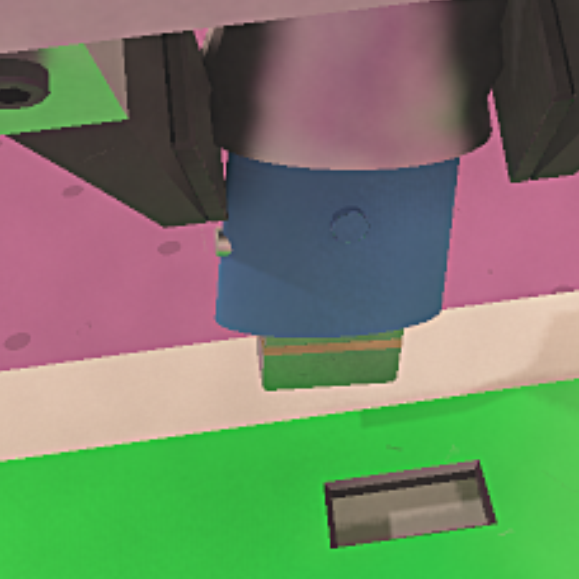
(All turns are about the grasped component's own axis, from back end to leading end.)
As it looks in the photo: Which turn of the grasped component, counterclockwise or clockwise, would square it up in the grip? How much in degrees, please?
5 degrees clockwise
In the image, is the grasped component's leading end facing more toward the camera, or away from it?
away
